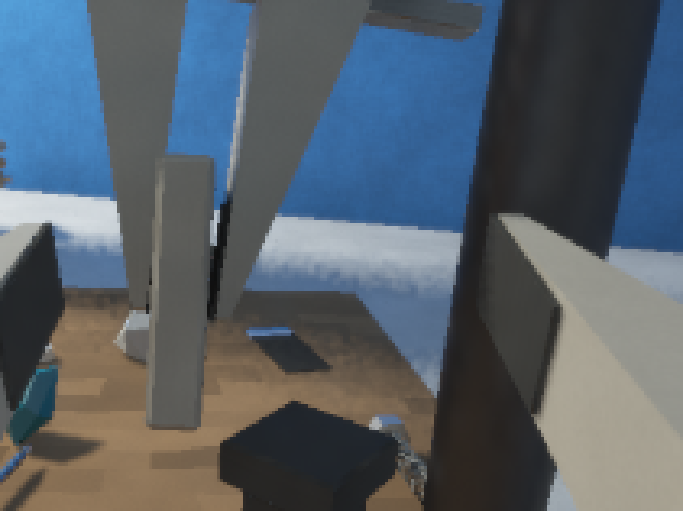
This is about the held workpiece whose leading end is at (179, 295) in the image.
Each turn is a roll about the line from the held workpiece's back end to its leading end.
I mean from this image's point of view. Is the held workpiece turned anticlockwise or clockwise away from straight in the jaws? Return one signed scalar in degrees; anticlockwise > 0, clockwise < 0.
5
